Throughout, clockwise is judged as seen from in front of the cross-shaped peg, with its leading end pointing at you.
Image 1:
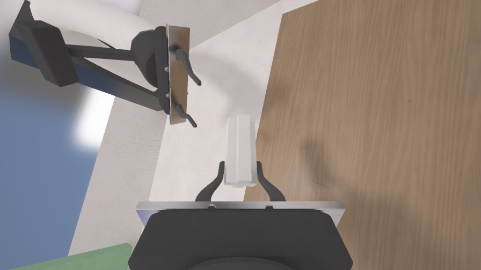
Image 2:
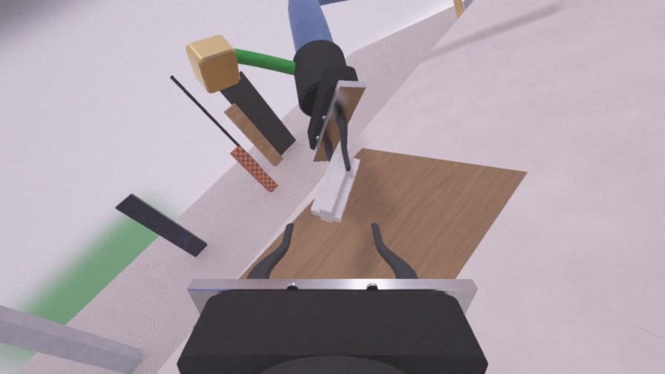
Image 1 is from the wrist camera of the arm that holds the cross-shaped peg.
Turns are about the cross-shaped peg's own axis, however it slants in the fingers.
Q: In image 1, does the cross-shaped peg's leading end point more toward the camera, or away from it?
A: away
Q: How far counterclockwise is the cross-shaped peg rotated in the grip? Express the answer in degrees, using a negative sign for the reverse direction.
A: 16
